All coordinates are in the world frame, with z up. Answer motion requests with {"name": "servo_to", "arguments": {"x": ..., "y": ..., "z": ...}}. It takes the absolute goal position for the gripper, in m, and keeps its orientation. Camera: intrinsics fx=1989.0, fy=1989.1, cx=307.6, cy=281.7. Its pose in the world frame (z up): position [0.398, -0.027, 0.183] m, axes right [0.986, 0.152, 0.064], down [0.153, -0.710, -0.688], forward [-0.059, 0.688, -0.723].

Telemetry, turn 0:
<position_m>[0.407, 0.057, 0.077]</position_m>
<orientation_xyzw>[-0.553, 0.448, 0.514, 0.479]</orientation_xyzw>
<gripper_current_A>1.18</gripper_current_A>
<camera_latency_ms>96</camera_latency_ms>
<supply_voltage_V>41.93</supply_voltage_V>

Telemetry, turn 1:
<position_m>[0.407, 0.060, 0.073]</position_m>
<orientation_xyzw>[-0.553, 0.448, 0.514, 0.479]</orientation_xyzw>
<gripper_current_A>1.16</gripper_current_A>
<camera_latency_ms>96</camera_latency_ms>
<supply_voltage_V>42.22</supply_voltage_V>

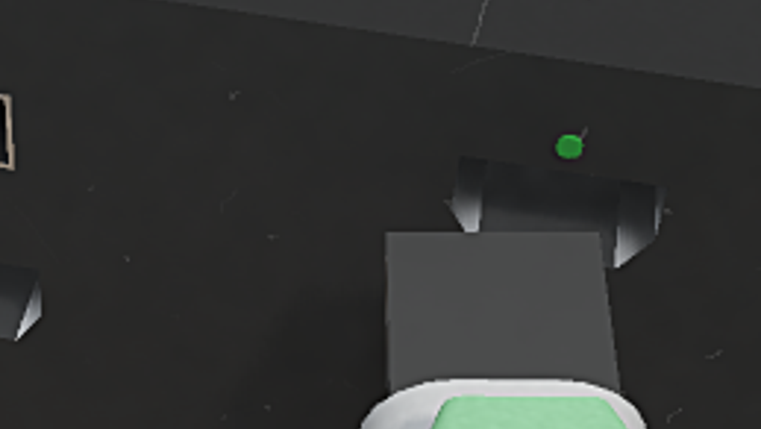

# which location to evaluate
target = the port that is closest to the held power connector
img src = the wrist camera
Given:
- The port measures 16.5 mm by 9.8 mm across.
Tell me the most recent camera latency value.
96 ms
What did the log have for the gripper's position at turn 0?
[0.407, 0.057, 0.077]
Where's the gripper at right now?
[0.407, 0.060, 0.073]
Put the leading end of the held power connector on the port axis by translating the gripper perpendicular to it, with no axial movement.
{"name": "servo_to", "arguments": {"x": 0.412, "y": 0.060, "z": 0.073}}
